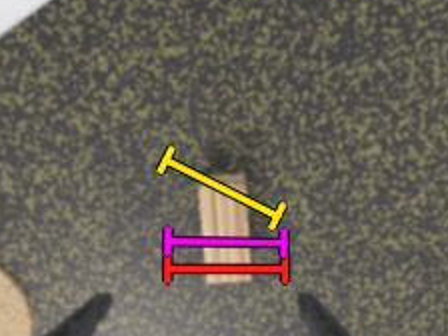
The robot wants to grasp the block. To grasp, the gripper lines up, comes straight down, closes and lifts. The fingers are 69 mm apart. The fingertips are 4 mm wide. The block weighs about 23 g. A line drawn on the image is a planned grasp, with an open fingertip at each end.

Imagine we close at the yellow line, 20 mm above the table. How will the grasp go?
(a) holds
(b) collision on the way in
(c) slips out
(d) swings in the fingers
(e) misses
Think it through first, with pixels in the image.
Open fingertips: (165, 160) and (277, 216)
Way in: clear.
The fingers overlap it by 9 mm from their tips.
They meet a corner or a slope.
That's too steep for friction to hold.
Answer: c
